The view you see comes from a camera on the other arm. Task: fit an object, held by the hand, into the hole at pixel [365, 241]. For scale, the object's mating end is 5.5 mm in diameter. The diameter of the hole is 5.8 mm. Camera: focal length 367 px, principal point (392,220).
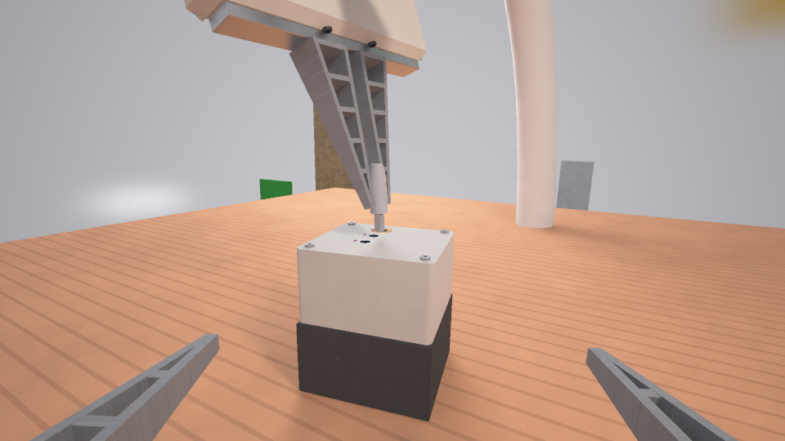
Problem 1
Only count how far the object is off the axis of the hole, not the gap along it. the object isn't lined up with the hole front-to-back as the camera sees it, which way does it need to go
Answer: forward, toward the camera
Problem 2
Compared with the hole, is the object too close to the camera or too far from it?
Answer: Too far
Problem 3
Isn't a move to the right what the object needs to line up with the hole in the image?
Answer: No
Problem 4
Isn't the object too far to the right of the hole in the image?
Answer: Yes
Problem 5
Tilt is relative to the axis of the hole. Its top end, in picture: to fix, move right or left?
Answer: right
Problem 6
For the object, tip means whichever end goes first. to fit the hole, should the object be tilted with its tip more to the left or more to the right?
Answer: left
